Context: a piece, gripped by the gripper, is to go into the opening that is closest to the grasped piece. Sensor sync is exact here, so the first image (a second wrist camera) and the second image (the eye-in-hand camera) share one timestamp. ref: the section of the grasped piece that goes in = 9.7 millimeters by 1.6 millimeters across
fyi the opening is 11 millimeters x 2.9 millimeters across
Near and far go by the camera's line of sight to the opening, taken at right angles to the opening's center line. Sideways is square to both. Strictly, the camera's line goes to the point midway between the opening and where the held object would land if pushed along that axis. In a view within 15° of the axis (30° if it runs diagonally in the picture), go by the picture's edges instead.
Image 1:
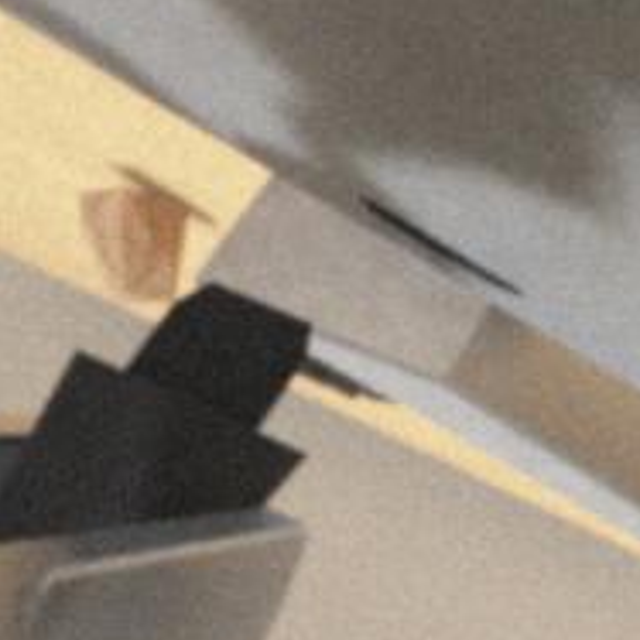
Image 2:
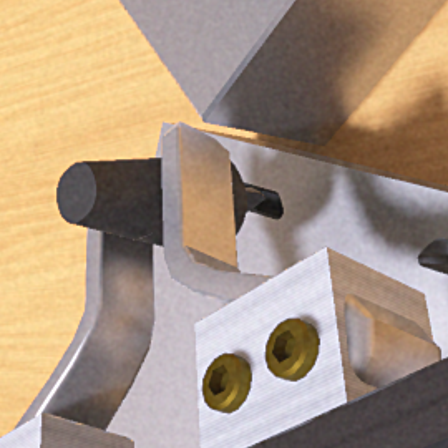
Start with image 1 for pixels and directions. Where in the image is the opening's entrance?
(442, 249)
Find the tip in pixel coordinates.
(267, 305)
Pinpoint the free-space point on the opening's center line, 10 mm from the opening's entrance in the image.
(356, 379)
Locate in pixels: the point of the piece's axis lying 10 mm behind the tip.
(162, 453)
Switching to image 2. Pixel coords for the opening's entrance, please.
(253, 198)
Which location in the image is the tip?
(244, 209)
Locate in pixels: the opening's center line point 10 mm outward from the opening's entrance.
(203, 192)
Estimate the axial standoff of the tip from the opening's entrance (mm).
9 mm
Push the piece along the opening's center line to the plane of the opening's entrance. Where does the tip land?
(287, 213)
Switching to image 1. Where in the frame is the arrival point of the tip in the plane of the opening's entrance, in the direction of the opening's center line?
(349, 190)
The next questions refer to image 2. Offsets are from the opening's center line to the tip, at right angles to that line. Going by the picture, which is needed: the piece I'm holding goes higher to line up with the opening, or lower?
higher
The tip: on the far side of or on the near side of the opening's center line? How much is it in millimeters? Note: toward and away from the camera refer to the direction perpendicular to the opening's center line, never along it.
Near side, 6 mm
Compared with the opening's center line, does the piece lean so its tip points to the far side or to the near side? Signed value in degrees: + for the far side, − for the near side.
-0.3
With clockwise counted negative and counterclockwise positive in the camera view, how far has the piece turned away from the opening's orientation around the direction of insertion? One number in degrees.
+43.4°
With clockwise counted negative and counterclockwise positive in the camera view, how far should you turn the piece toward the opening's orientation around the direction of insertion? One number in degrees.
-43.4°
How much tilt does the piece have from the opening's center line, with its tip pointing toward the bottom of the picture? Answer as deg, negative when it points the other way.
-0.7
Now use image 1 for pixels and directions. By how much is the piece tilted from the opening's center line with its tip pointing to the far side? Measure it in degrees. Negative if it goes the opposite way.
+0.7
